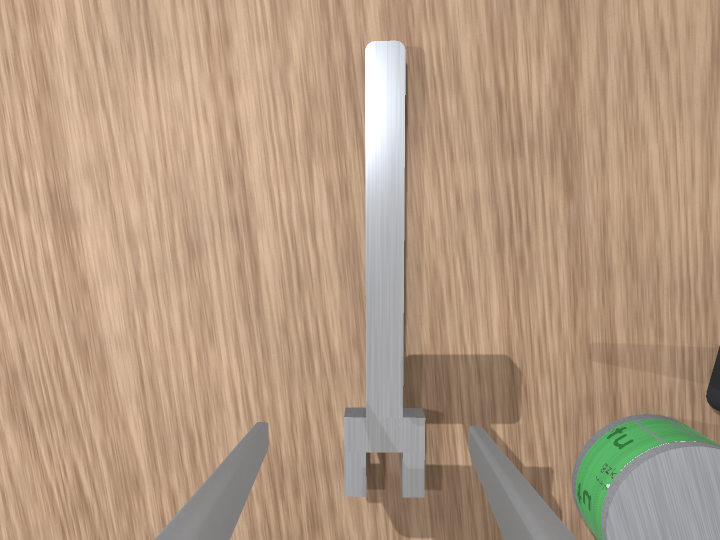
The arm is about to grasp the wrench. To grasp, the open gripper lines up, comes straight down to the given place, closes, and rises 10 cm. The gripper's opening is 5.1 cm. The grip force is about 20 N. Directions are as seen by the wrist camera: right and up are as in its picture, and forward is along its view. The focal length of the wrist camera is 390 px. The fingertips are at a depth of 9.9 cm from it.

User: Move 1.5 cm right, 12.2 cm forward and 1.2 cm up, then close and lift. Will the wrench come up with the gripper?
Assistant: Yes
